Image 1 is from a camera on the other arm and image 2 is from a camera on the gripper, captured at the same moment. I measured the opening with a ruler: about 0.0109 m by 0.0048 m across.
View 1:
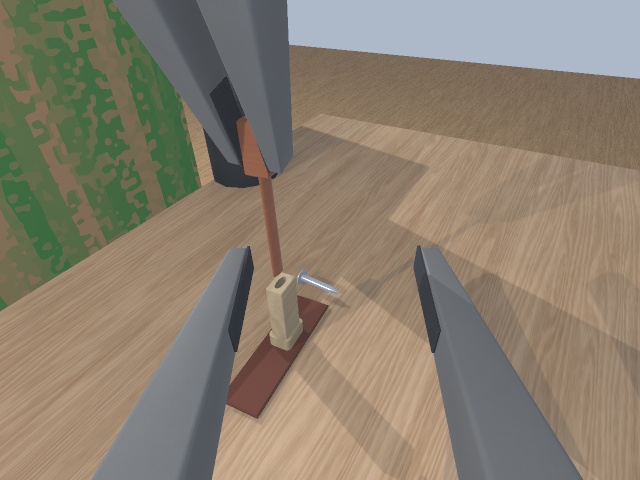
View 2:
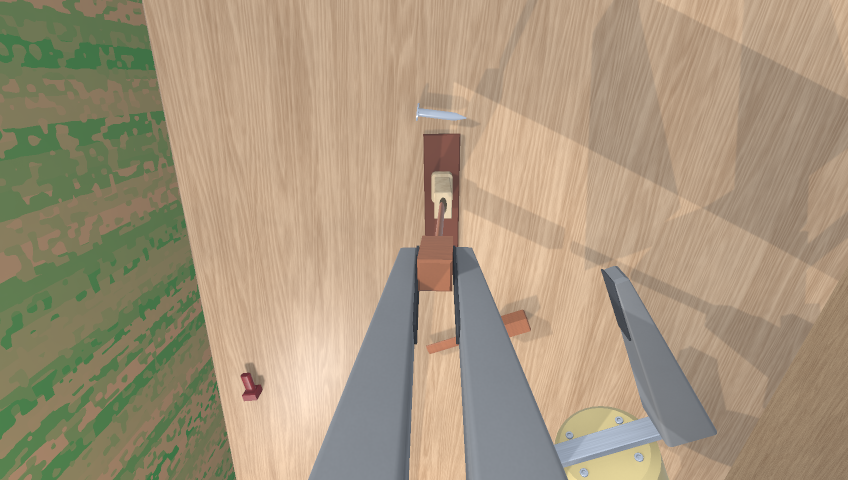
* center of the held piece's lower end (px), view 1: [278, 272]
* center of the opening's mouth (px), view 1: [280, 282]
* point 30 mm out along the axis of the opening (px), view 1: [275, 241]
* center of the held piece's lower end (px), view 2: [441, 209]
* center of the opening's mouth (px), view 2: [443, 205]
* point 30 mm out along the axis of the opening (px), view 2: [444, 223]
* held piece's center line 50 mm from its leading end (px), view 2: [438, 239]
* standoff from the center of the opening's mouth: 7 mm
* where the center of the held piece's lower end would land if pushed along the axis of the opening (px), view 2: [441, 205]
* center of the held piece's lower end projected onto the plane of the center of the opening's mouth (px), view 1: [279, 281]
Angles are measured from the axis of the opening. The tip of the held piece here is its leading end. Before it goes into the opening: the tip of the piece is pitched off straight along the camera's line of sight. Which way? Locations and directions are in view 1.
Toward the lens
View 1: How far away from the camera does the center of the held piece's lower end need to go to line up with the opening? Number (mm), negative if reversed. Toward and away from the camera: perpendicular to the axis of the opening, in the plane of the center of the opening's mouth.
-1
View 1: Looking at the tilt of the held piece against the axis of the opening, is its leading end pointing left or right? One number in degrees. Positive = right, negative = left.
1
